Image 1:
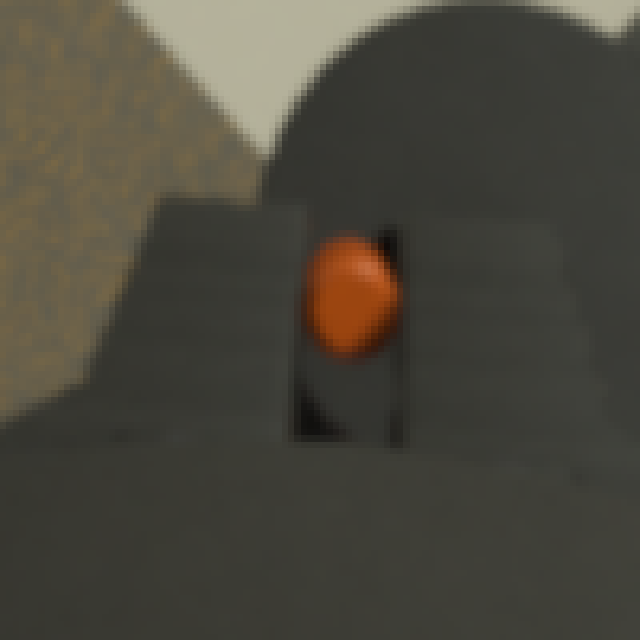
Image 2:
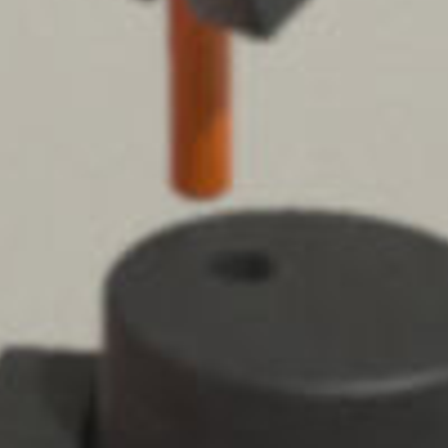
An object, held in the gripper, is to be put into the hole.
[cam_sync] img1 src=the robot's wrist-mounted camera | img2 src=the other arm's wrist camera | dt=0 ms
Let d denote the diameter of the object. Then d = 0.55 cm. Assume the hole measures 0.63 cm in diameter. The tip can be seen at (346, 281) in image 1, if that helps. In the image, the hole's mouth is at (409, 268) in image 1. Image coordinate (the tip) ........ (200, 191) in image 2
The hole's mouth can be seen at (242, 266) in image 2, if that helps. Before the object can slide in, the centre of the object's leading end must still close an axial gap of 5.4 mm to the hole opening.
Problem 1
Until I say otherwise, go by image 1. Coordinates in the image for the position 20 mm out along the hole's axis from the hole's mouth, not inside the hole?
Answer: (418, 258)
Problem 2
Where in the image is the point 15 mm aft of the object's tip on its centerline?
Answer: (349, 295)
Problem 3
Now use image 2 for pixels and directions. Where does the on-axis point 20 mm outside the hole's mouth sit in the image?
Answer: (254, 35)
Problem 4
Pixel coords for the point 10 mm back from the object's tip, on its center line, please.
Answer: (199, 80)
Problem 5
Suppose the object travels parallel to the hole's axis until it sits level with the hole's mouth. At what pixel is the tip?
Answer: (198, 251)
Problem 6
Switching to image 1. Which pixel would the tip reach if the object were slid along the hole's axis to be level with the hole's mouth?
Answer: (346, 283)
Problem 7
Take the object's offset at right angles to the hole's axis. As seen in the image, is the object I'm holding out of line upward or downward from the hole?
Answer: downward
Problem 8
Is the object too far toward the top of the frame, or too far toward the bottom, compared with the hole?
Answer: Too far toward the bottom
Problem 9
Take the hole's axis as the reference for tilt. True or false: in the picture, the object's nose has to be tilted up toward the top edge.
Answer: False
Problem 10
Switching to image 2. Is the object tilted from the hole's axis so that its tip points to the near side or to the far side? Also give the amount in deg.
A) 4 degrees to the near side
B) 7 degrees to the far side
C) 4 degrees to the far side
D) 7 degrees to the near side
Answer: C
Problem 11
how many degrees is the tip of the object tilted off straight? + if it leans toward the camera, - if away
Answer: -4°
